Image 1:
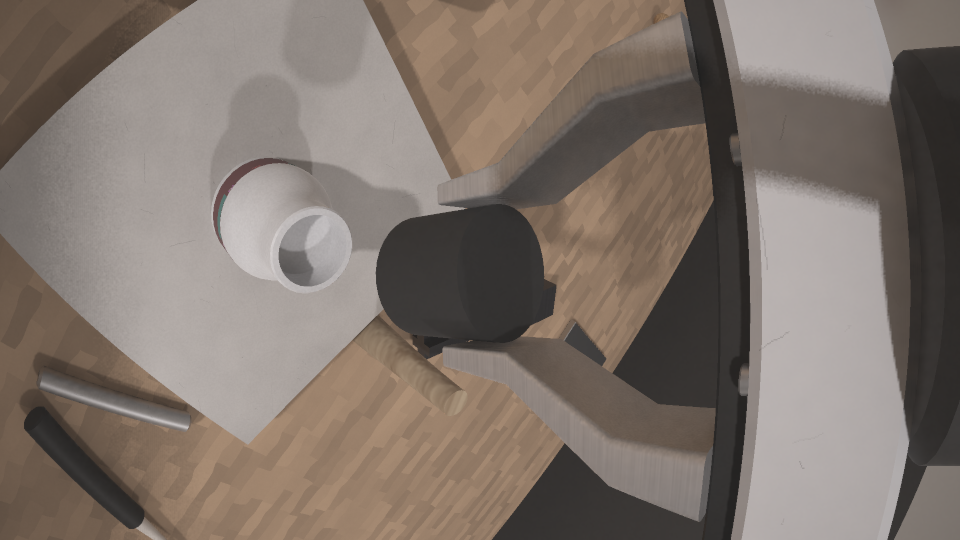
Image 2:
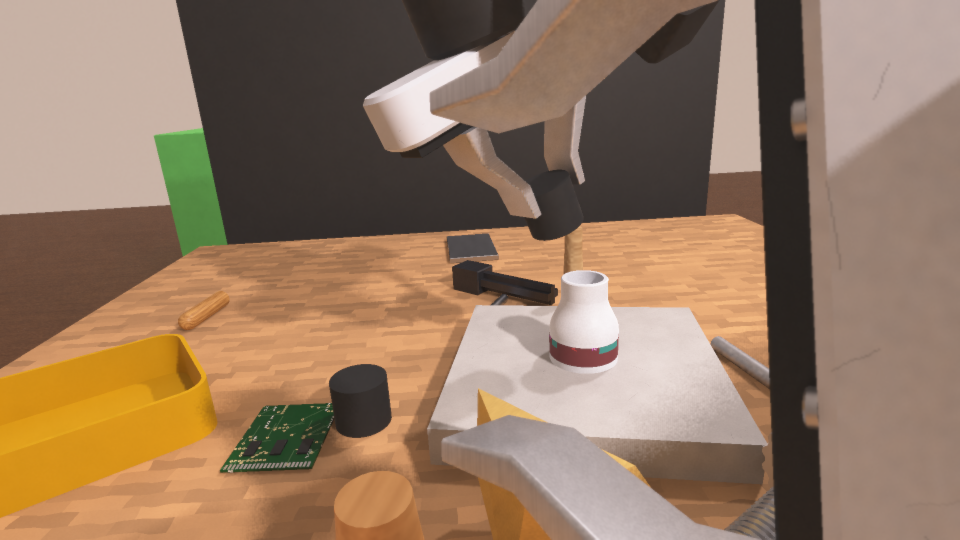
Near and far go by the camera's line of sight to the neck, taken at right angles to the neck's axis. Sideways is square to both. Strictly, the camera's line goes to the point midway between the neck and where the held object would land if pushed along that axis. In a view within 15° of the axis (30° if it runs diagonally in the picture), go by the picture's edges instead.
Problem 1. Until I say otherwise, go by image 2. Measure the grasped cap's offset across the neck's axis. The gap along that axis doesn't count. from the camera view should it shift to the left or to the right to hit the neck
to the right
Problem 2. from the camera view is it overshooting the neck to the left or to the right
to the left
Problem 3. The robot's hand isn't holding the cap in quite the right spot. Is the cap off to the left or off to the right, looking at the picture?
It's off to the left.
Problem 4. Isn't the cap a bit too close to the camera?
No
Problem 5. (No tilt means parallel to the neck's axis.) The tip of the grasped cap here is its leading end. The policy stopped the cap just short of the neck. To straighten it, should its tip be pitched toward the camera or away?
Its tip should be pitched toward the camera.
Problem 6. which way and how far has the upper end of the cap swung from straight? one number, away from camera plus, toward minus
-13.3°
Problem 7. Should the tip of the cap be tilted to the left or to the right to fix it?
The tip should be tilted to the left.
